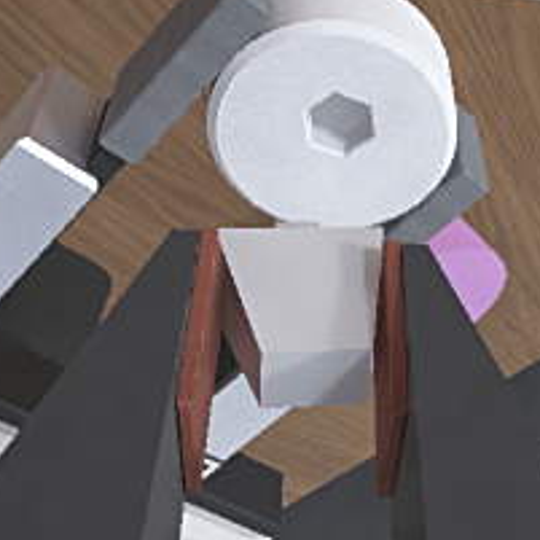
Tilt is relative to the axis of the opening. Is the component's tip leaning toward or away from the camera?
It's leaning away from the camera.

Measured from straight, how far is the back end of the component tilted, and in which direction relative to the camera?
9°, toward the camera

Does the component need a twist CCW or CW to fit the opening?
It needs an 18° twist CW.

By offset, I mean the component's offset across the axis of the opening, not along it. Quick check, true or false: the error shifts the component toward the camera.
False

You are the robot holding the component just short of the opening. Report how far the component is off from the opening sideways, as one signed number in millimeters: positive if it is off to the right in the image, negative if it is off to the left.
-6.2 mm

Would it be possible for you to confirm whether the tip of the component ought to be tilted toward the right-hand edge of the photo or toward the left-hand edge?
It ought to be tilted toward the right-hand edge.
